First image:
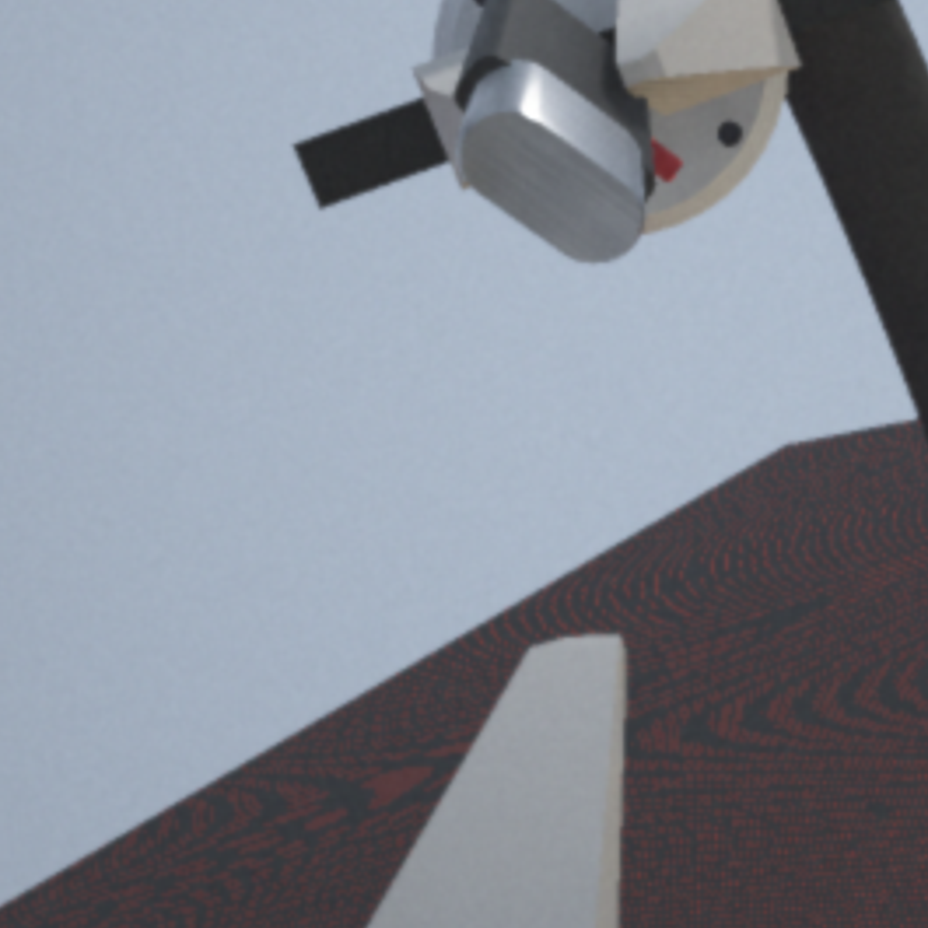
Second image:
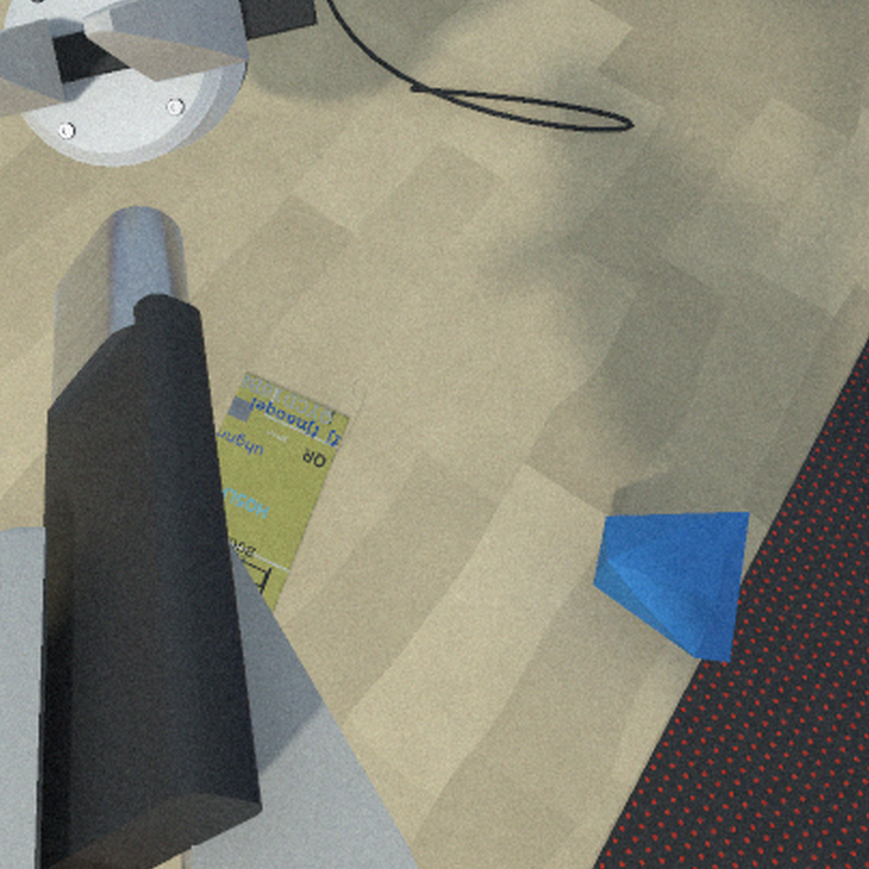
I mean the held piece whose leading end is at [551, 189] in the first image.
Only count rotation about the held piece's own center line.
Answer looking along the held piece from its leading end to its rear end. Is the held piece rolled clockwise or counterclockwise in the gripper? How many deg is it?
Counterclockwise, 31°
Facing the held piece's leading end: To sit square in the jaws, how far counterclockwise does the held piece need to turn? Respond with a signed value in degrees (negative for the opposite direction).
-31
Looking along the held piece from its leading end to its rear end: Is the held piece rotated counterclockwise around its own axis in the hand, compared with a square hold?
Yes
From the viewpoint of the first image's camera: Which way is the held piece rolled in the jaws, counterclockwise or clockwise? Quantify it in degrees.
Counterclockwise, 31°
